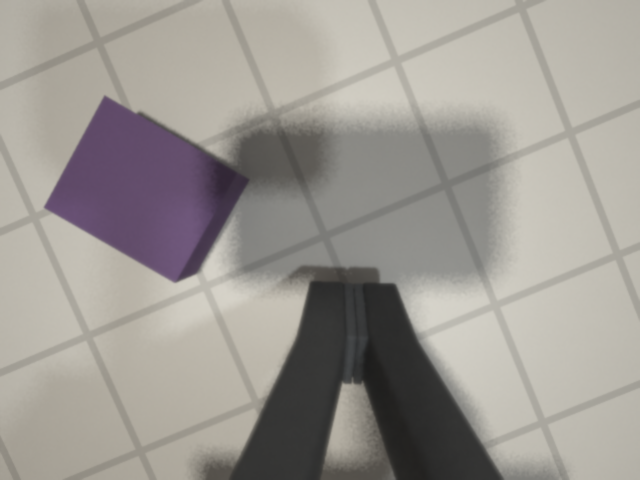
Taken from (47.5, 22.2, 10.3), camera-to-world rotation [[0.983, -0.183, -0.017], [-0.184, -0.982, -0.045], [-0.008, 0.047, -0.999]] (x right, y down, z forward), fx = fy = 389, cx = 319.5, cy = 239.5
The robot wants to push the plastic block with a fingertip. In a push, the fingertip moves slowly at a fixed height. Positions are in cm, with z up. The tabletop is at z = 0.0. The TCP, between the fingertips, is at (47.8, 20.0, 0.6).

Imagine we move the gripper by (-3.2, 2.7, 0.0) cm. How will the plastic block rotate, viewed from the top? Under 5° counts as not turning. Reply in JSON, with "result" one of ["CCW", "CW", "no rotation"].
{"result": "no rotation"}
